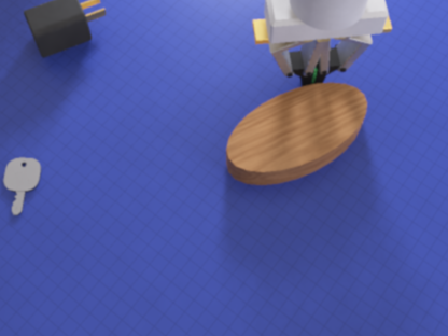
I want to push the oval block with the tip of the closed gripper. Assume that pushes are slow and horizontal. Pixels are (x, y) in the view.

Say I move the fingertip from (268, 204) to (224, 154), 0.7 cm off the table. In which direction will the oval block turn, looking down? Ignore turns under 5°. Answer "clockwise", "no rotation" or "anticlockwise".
clockwise
